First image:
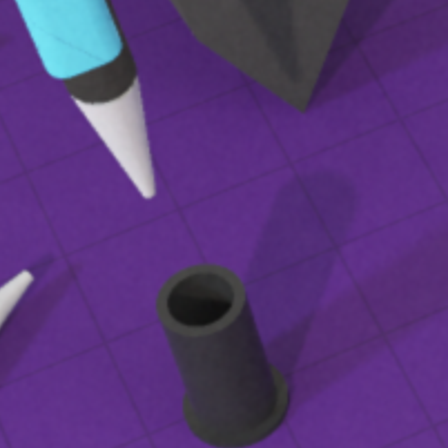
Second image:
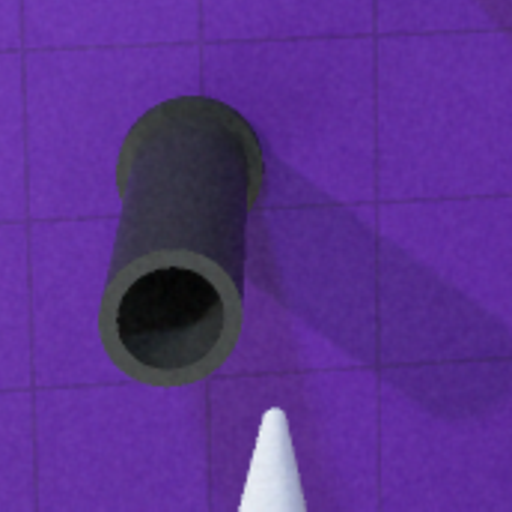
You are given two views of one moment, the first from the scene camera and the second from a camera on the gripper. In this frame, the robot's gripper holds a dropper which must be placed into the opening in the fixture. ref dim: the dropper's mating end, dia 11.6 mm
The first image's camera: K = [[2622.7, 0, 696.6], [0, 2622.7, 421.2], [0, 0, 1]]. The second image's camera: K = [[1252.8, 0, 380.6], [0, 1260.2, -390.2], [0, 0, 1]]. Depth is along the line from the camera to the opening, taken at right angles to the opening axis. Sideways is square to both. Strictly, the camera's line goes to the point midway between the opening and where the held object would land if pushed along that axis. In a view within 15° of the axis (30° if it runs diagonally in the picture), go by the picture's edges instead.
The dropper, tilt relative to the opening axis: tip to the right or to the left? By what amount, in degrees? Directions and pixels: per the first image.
right, 2°
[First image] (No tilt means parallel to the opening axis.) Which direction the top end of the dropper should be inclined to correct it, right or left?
It should be inclined to the right.
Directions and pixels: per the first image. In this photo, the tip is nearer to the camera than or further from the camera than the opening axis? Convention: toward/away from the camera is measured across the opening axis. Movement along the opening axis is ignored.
further
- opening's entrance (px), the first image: (200, 299)
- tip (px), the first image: (149, 192)
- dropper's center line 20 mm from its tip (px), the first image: (119, 121)
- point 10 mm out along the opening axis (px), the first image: (189, 266)
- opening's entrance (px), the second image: (170, 318)
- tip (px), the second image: (274, 419)
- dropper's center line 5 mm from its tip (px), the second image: (273, 455)
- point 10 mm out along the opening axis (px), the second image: (162, 378)
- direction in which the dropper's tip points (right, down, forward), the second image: [-0.07, -0.04, 1.00]
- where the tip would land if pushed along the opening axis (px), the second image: (274, 302)
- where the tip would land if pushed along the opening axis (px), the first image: (172, 256)
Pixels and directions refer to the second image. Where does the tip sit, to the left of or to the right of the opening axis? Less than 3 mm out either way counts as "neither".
right
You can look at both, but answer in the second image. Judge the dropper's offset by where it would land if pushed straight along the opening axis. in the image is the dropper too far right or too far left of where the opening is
too far right
